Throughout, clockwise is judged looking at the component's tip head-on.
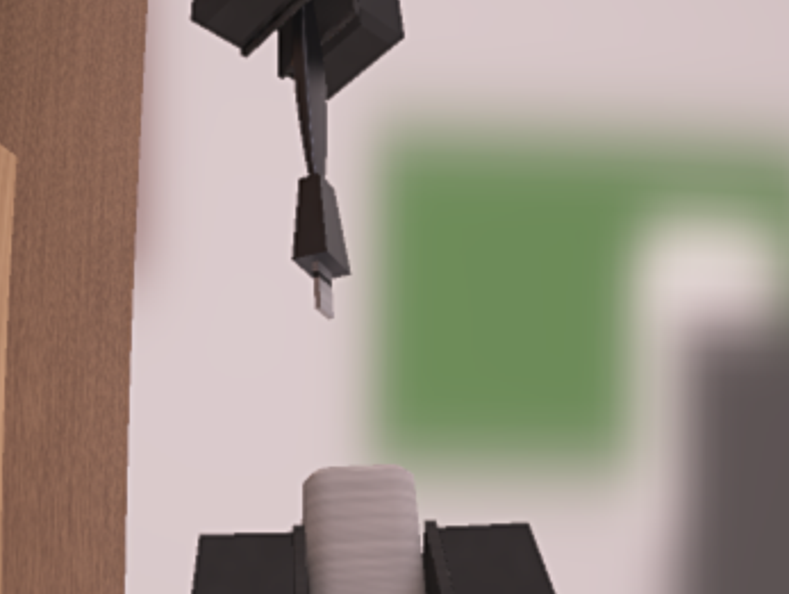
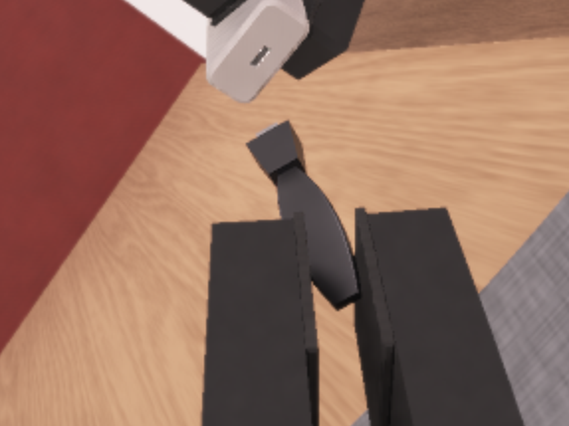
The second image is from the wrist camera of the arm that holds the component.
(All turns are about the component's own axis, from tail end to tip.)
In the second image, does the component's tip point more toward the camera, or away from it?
away

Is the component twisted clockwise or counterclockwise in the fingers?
clockwise
